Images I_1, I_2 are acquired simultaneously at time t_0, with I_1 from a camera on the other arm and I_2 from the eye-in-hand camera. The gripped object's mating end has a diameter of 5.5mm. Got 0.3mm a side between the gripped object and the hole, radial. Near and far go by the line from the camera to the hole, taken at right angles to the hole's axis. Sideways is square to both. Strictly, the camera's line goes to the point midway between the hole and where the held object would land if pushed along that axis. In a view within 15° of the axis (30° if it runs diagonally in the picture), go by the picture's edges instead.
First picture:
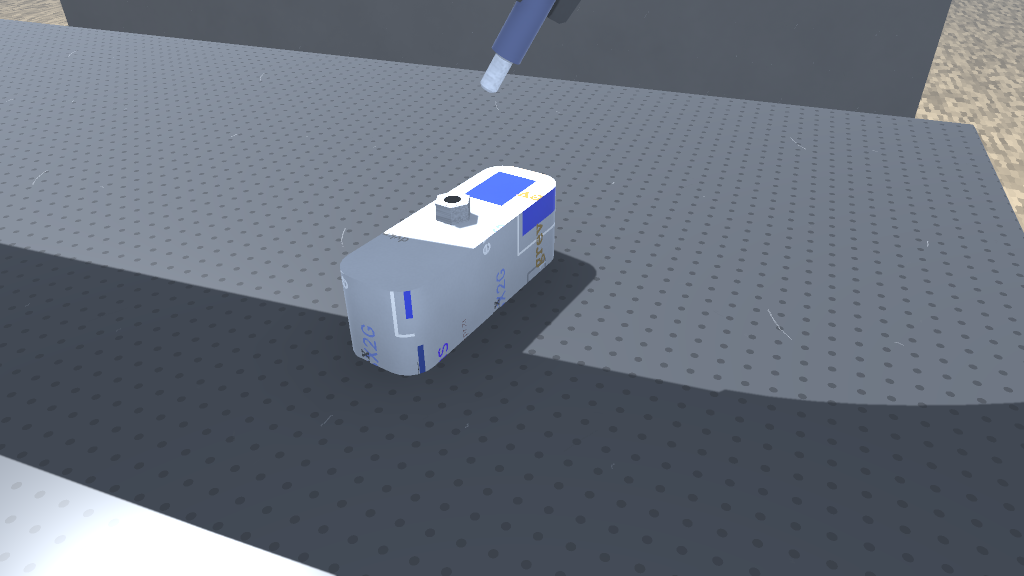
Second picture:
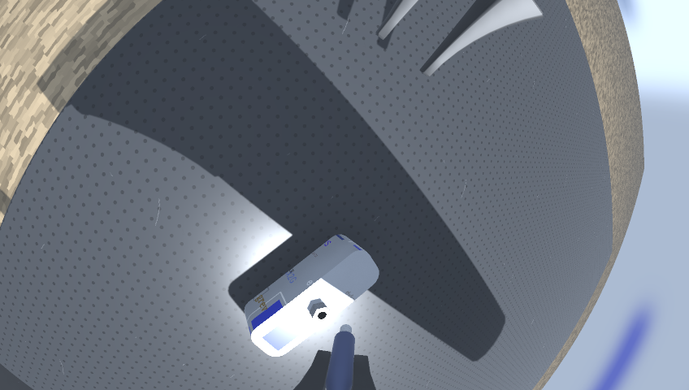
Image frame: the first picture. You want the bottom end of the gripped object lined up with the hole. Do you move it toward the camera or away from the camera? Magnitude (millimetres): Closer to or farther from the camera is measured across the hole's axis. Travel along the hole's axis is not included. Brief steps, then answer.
The first picture: tip at [487, 89], hole at [452, 199]
The second picture: tip at [346, 328], hole at [322, 315]
Let g be the gap along the axis, d the offset away from the first picture's camera, and s the offset to the right in the first picture
s ≈ 12.3 mm
In the first picture it looks 31.2 mm out along the axis: 0.9 g + 0.44 d - 0.01 s = 31.2
In the second picture it looks 5.9 mm across the axis (right is positive): -0.73 d - 0.69 s = 5.9
Solving: g = 44.4 mm, d = -19.7 mm
Final answer: away, 19.7 mm
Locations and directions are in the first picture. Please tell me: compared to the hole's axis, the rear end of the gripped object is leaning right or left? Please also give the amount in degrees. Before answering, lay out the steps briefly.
Tip at [487, 89]
20 mm back along its center line: [521, 26]
If it were straight, that would be at [485, 17]
The difference has a component of 36.2 px right
At about 3.62 px/mm, that's 36.2 / 3.62 = 10.0 mm
Its rear end leans asin(10.0 / 20) = 30° that way, so its tip points left
Final answer: right, 30 deg
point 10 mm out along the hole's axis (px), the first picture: [451, 172]
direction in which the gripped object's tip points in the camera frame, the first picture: [-0.49, 0.75, 0.44]
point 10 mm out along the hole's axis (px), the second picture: [328, 324]
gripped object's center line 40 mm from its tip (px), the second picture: [339, 378]
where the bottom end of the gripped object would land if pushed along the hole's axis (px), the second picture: [314, 286]
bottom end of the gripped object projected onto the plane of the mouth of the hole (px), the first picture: [490, 225]
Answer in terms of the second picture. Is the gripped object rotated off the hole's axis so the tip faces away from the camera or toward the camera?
away
